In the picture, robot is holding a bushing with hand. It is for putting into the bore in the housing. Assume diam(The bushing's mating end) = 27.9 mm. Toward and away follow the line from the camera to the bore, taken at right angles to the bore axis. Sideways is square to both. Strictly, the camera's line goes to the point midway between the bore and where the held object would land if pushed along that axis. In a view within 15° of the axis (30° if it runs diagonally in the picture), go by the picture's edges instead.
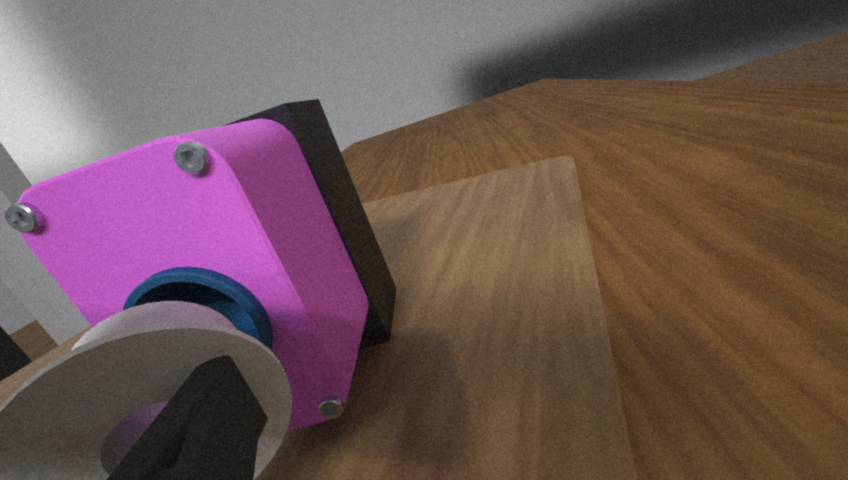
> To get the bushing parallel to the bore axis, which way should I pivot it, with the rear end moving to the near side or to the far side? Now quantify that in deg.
far side, 24°

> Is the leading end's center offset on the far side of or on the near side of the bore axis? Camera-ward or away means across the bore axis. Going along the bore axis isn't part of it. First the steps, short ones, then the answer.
Leading end at (162, 368), bore at (195, 336)
Gap along the axis ≈ 17.1 mm
Pushed straight in, it lands at (209, 317)
Its miss has a component of 23.6 px to the near side
Scale that way ≈ 3.53 px/mm
Offset = 23.6 / 3.53 = 6.7 mm
So: near side

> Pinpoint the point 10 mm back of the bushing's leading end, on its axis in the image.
(162, 402)

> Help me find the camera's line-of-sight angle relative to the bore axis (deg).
45°

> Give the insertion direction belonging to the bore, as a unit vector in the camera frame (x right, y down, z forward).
[-0.02, -0.37, 0.93]

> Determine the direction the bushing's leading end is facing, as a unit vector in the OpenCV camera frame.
[-0.55, -0.31, 0.78]
